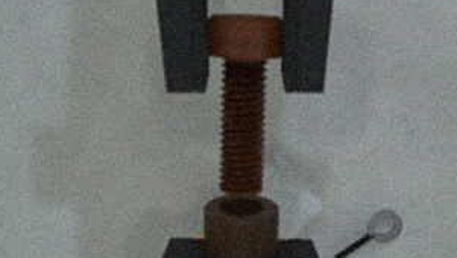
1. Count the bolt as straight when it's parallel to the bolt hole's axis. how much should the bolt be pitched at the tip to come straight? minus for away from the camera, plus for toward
-5°
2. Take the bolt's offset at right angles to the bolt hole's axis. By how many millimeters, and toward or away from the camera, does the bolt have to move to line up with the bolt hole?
1.7 mm toward the camera.
